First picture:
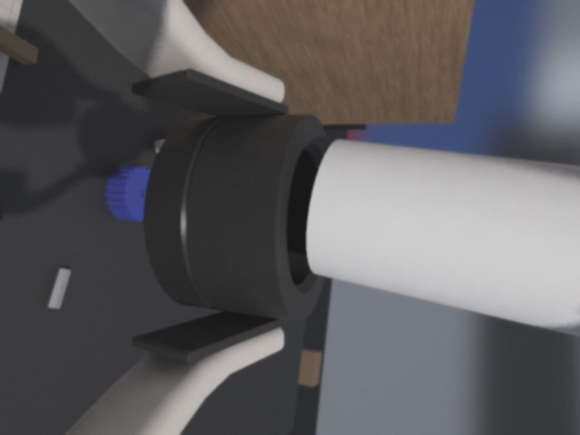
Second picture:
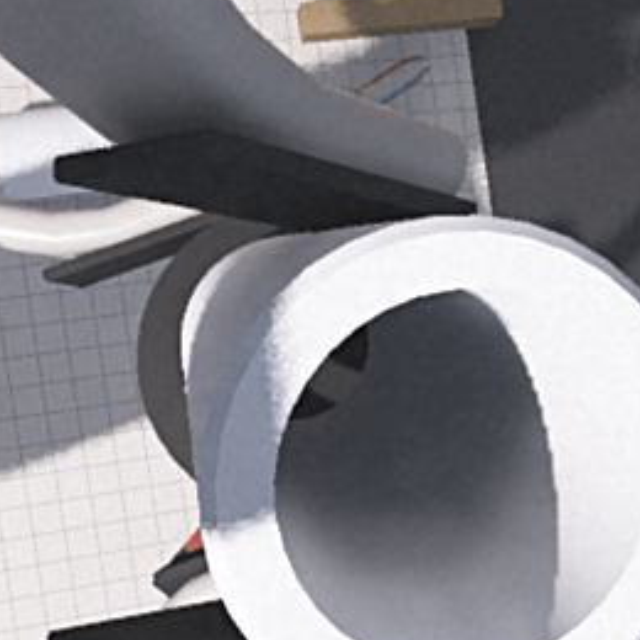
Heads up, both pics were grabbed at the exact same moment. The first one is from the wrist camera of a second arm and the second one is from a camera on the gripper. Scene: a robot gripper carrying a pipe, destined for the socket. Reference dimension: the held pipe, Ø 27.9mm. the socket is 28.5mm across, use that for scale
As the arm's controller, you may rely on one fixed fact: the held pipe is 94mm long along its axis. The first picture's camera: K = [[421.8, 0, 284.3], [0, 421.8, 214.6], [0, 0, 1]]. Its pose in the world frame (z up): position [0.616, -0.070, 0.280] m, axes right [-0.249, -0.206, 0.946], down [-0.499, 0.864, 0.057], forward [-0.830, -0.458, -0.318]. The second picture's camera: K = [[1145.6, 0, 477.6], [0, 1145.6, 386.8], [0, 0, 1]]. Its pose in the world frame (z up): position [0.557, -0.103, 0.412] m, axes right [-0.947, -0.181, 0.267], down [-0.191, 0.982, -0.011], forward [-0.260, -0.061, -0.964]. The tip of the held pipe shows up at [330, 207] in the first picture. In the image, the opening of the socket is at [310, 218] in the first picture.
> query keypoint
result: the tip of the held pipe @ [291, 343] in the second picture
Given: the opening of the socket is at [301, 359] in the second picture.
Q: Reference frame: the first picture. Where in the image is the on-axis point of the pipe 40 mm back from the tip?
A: [553, 246]

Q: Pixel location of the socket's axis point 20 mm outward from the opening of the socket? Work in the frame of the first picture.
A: [409, 223]

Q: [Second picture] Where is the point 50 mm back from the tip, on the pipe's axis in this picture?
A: [347, 387]

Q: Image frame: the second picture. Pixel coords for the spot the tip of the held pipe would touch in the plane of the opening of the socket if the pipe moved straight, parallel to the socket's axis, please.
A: [288, 344]

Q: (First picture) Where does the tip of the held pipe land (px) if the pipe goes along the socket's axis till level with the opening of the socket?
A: [310, 206]

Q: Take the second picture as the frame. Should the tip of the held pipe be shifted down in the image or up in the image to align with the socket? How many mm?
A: down, 2.0 mm

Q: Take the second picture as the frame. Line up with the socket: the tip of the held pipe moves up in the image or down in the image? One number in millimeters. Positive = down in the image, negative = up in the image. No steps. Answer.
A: +2.0

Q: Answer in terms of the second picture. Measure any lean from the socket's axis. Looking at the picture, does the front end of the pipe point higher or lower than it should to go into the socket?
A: higher

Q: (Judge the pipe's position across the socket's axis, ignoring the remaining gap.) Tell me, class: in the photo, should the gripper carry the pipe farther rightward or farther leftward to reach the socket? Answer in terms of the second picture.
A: It should carry it farther rightward.

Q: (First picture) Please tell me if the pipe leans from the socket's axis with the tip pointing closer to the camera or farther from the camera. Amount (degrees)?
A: farther, 2.2°
